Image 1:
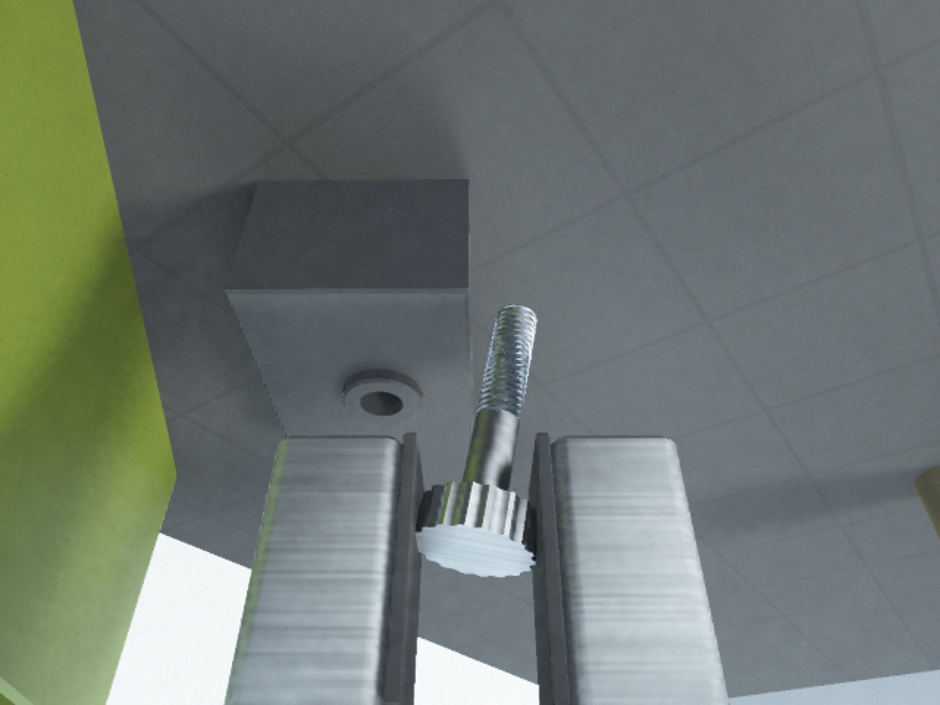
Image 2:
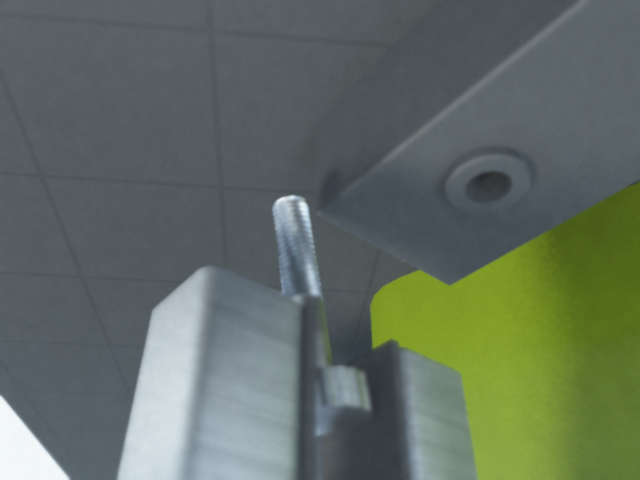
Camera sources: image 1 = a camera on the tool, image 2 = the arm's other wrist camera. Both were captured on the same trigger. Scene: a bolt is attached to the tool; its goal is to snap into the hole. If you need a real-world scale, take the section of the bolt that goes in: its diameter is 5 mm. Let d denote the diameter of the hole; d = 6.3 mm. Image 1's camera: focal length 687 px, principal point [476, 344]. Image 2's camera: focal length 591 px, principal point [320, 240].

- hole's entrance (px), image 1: [381, 404]
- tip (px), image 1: [517, 316]
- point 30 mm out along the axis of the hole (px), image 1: [359, 615]
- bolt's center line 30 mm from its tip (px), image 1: [473, 550]
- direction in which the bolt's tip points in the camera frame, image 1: [0.18, -0.77, 0.61]
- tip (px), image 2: [290, 205]
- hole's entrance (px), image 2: [488, 187]
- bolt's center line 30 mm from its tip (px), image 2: [319, 420]
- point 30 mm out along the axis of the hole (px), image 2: [537, 397]
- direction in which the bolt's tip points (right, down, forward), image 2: [-0.14, -0.84, 0.53]
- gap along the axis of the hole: 0.001 m
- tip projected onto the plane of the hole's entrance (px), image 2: [290, 202]
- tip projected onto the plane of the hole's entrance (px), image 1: [516, 313]
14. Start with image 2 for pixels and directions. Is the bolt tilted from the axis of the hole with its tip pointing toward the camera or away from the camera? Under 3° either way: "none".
toward
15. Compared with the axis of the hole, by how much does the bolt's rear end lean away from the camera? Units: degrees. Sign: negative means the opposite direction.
7
